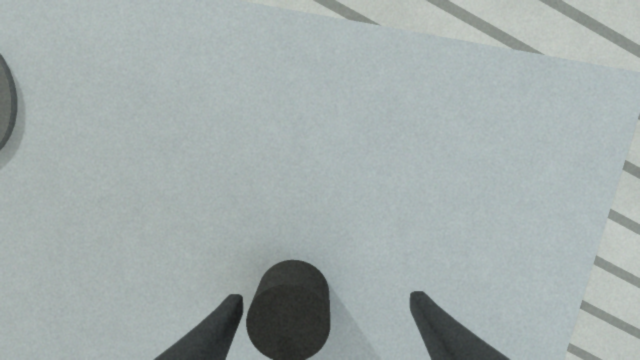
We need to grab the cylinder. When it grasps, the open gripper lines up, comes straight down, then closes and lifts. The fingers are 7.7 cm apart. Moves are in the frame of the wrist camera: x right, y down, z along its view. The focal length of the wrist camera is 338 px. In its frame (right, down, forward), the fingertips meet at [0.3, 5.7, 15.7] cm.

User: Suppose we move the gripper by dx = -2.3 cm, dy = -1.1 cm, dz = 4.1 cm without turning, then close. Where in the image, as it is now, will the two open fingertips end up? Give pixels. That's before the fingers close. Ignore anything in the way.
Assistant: [219, 259] and [350, 256]

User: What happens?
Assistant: It slips out as the fingers close.

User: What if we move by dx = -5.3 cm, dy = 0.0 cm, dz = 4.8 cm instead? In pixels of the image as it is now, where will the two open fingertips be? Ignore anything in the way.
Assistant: [173, 275] and [300, 272]

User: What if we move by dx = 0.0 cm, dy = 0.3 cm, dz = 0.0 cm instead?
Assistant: [243, 310] and [409, 307]

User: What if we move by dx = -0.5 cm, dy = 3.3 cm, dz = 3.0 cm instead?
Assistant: [247, 344] and [387, 342]
